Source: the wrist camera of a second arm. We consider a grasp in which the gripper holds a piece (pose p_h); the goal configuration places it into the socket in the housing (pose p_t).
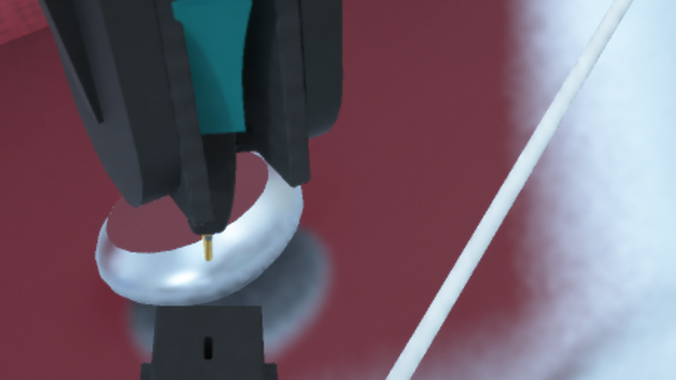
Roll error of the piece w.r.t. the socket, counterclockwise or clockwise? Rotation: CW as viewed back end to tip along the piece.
Counterclockwise
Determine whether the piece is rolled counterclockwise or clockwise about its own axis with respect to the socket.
Counterclockwise
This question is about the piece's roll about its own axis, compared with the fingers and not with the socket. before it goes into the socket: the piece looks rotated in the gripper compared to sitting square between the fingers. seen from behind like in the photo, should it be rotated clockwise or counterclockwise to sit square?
counterclockwise
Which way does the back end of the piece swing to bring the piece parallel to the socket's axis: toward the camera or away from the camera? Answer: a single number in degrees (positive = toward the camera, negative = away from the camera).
-20.3
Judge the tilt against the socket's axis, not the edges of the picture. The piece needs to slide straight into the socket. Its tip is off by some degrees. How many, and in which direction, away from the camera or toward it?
20.3 degrees, away from the camera.
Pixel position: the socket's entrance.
(208, 348)
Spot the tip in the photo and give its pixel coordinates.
(207, 247)
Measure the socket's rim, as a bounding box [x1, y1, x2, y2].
[203, 336, 212, 359]
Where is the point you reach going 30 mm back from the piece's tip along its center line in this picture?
(206, 43)
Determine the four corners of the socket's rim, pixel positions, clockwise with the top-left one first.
(204, 336), (212, 336), (212, 359), (203, 359)
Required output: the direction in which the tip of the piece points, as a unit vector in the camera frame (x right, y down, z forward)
[-0.01, 0.54, 0.84]
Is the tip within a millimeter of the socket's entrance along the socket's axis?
No
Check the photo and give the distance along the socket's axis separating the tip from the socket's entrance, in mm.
15 mm
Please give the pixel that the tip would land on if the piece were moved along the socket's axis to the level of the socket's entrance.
(208, 348)
